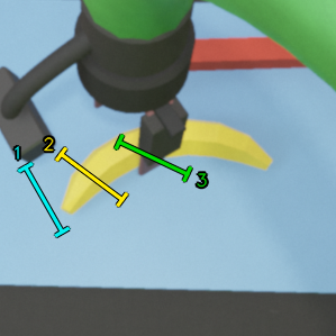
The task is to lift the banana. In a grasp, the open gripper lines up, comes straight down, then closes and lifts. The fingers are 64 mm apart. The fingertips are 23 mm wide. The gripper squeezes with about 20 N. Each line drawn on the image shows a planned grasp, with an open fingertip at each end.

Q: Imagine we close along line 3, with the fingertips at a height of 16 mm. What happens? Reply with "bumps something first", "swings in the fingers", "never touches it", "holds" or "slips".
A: bumps something first
